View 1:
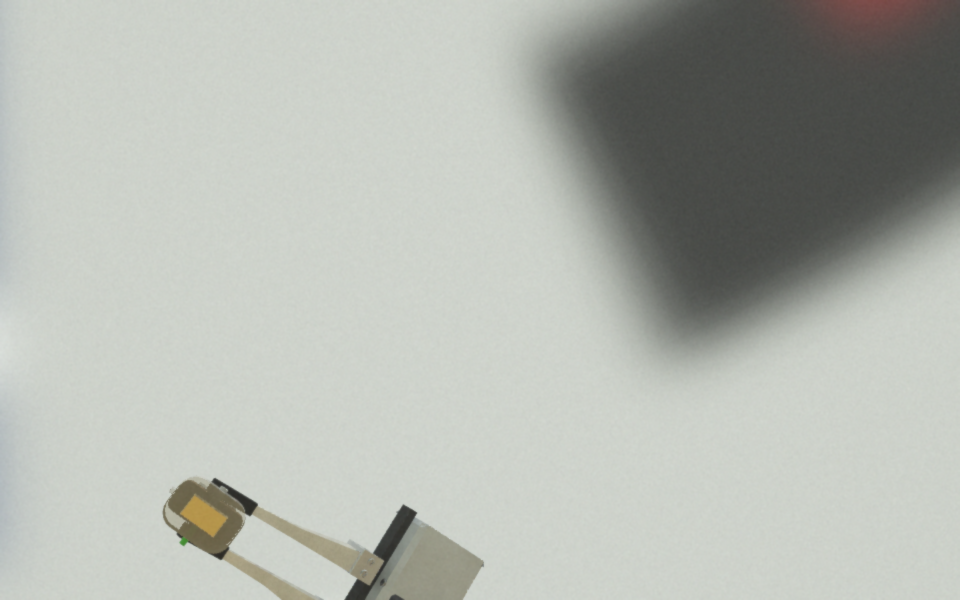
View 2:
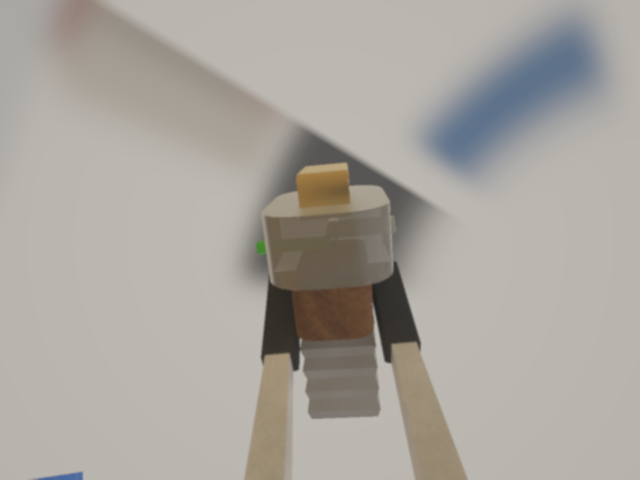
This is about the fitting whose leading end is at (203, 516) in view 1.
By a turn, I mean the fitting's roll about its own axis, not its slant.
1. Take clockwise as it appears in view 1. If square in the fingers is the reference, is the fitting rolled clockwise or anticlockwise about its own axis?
Clockwise
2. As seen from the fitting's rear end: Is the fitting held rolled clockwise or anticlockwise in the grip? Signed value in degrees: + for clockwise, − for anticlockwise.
-4
